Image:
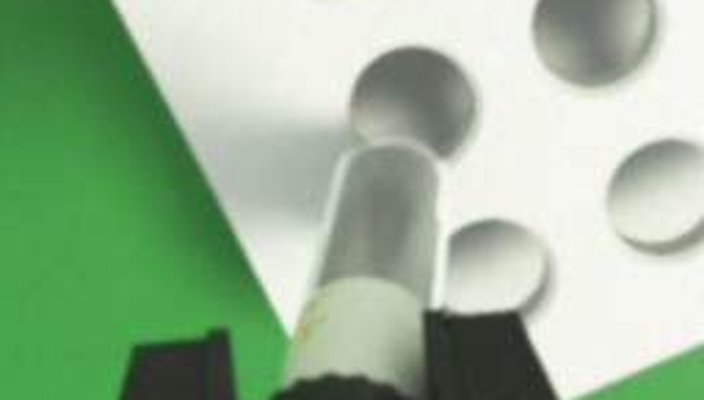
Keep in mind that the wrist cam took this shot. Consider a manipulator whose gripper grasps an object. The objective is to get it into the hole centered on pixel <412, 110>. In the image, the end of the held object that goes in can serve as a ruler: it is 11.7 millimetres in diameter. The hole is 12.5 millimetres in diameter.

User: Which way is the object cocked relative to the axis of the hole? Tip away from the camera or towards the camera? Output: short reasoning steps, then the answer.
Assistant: Tip at [393, 184]
30 mm back along its center line: [364, 341]
If it were straight, that would be at [411, 292]
The difference has a component of 41.5 px away from the camera
At about 11.38 px/mm, that's 41.5 / 11.38 = 3.6 mm
Its back end leans asin(3.6 / 30) = 7° that way, so its tip points towards the camera
=> towards
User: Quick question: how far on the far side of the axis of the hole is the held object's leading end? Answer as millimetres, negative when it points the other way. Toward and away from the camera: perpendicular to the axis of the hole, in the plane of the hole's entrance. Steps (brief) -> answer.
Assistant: Tip at [393, 184], hole at [412, 110]
Gap along the axis ≈ 1.2 mm
Pushed straight in, it lands at [392, 180]
Its miss has a component of 64.7 px away from the camera
Scale that way ≈ 9.81 px/mm
Offset = 64.7 / 9.81 = 6.6 mm
=> 6.6
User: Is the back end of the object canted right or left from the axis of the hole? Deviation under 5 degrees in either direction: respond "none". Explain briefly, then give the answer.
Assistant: Tip at [393, 184]
30 mm back along its center line: [364, 341]
If it were straight, that would be at [411, 292]
The difference has a component of 56.7 px left
At about 12.25 px/mm, that's 56.7 / 12.25 = 4.6 mm
Its back end leans asin(4.6 / 30) = 9° that way, so its tip points right
=> left
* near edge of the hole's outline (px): [399, 48]
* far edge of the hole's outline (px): [424, 170]
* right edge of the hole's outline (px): [474, 97]
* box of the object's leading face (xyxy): [339, 135, 446, 231]
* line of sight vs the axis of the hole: 15 degrees
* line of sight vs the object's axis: 26 degrees
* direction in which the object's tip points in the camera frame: [0.07, -0.49, 0.87]
